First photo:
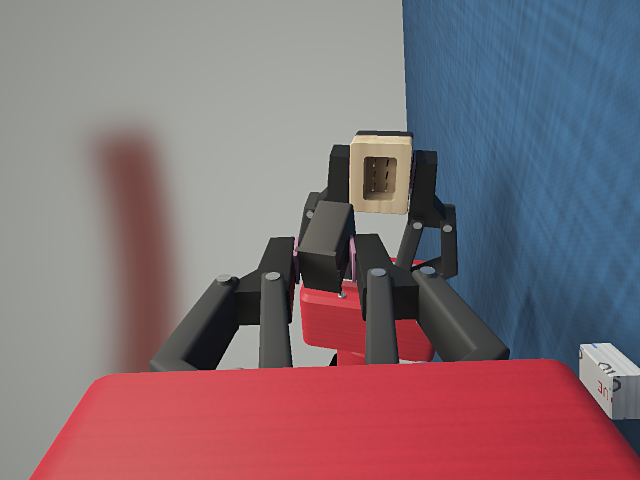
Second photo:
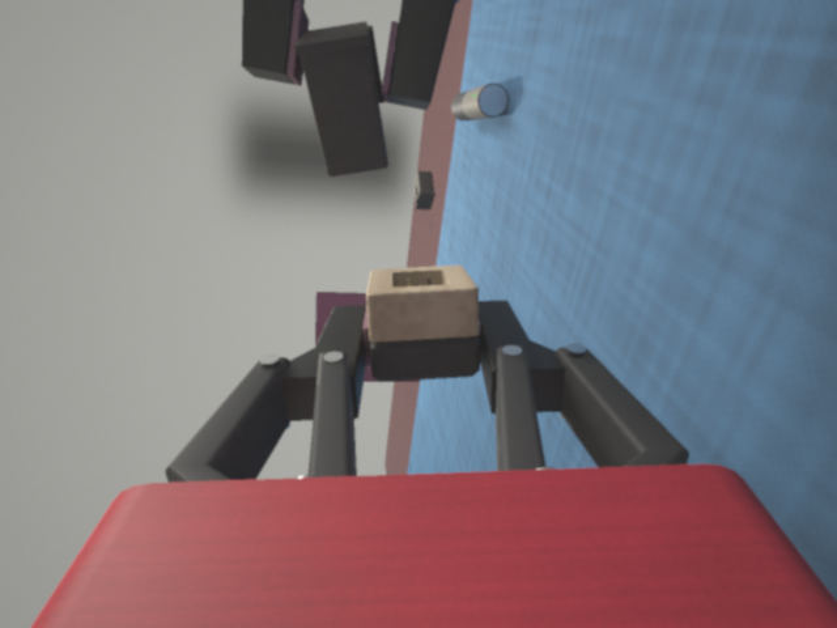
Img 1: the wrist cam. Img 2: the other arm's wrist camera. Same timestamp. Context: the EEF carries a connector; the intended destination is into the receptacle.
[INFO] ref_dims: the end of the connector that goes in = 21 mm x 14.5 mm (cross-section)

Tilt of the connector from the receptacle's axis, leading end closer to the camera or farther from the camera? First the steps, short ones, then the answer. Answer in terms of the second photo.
If it were straight, the connector would be seen about 91° from end-on
It's seen about 72° from end-on
Its back end leans 91 - 72 = 19° closer to the camera, so its leading end points farther from the camera
=> farther
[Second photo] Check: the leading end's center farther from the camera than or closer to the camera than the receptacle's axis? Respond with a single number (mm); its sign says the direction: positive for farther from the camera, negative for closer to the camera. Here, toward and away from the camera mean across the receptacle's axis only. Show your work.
The second photo: leading end at (358, 158), receptacle at (419, 277)
The first photo: leading end at (338, 220), receptacle at (379, 179)
Let g be the gap along the axis, d the offset away from the second photo's camera, and s the offset to the right in the second photo
s ≈ -14.2 mm
In the second photo it looks 30.3 mm out along the axis: 0.98 g + 0.19 d + 0.01 s = 30.3
In the first photo it looks 20.0 mm out along the axis: 0.35 g - 0.92 d - 0.18 s = 20.0
Solving: g = 32.4 mm, d = -6.7 mm
=> -6.7
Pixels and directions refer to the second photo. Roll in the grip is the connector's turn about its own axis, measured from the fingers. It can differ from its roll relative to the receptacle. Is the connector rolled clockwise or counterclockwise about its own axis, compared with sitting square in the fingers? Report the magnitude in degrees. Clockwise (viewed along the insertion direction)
counterclockwise, 6 degrees
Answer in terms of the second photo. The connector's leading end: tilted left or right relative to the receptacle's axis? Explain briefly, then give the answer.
Leading end at (358, 158)
20 mm back along its center line: (341, 72)
If it were straight, that would be at (352, 71)
The difference has a component of 9.0 px left
At about 4.3 px/mm, that's 9.0 / 4.3 = 2.1 mm
Its back end leans asin(2.1 / 20) = 6° that way, so its leading end points right
=> right
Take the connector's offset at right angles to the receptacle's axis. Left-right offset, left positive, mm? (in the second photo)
14.2 mm
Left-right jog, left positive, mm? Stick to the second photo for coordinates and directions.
-14.2 mm
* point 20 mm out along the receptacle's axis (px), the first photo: (375, 195)
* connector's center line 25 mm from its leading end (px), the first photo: (321, 266)
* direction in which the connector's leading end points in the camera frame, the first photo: [0.28, -0.73, 0.63]
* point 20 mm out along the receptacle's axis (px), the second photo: (416, 204)
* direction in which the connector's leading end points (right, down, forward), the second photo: [0.13, 0.81, 0.57]
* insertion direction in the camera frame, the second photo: [0.05, 0.96, 0.26]
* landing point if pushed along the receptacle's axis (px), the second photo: (367, 285)
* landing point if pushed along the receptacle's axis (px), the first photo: (349, 191)
